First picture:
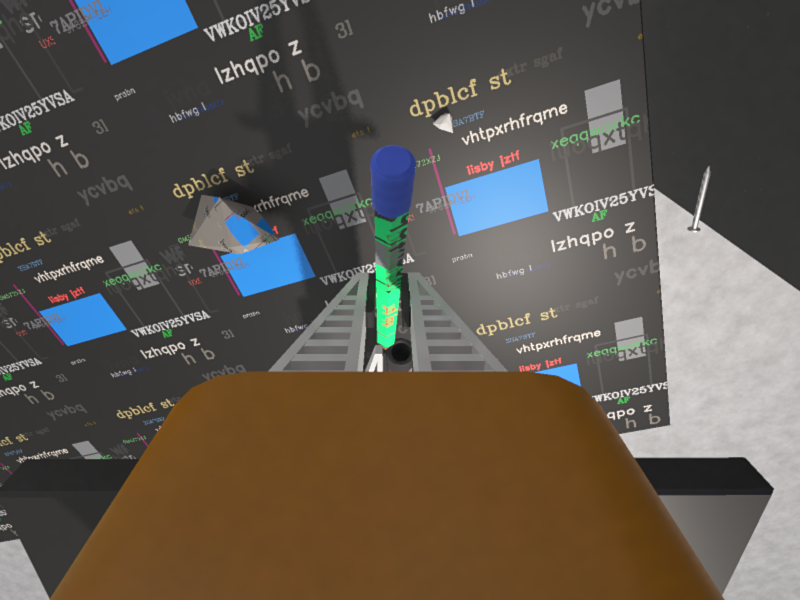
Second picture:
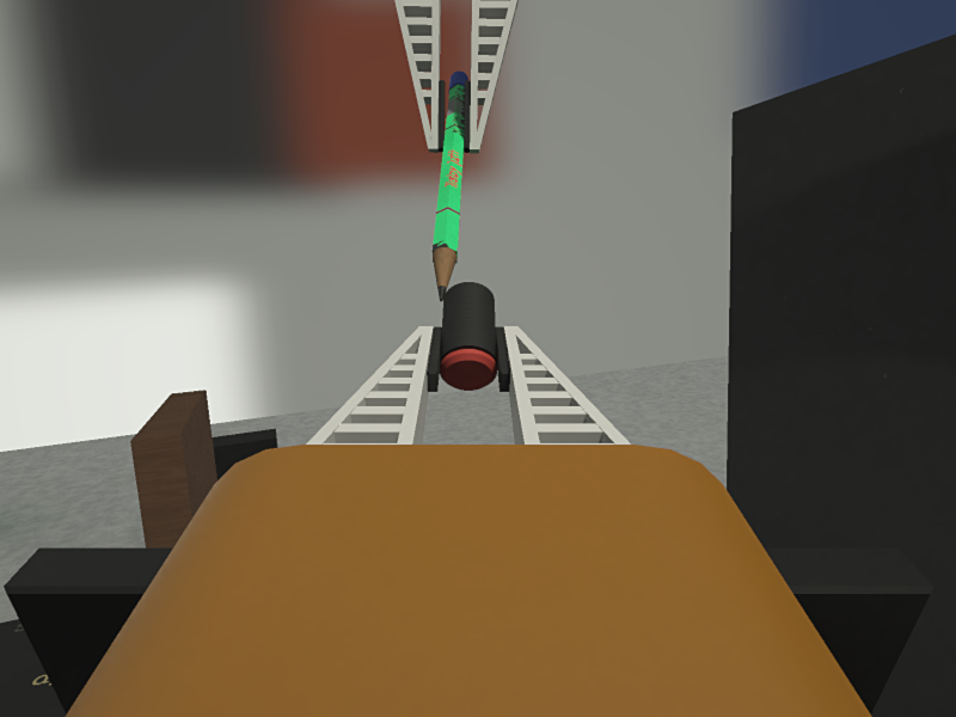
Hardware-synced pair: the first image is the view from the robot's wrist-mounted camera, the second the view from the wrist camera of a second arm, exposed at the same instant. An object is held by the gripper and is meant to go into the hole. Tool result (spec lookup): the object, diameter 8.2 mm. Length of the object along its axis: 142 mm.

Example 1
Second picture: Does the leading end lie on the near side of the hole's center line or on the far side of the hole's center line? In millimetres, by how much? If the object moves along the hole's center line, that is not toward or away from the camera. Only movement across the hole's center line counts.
1.2 mm to the far side
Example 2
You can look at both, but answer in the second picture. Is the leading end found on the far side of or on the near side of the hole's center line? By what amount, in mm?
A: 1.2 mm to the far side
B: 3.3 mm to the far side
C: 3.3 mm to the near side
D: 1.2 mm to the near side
A
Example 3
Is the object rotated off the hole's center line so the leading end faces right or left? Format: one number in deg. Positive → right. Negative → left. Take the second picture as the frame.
-1
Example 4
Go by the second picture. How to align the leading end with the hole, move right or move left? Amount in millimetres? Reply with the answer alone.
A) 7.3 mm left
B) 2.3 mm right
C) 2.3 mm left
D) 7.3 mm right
D
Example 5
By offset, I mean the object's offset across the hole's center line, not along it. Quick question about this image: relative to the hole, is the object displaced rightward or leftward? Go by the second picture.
It's displaced leftward.
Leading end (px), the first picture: [385, 349]
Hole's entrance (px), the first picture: [400, 351]
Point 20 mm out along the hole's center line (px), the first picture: [402, 340]
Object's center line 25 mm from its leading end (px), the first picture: [385, 334]
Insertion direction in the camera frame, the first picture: [-0.01, 0.37, 0.93]
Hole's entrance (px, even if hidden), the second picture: [469, 300]
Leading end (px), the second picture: [441, 300]
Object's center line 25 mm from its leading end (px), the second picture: [445, 242]
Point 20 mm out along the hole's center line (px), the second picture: [469, 252]
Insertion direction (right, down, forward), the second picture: [-0.01, 0.73, -0.68]
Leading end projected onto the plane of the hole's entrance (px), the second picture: [441, 302]
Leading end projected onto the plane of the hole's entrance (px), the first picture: [385, 349]
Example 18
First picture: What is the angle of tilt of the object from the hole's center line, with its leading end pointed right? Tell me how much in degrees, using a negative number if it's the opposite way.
-1
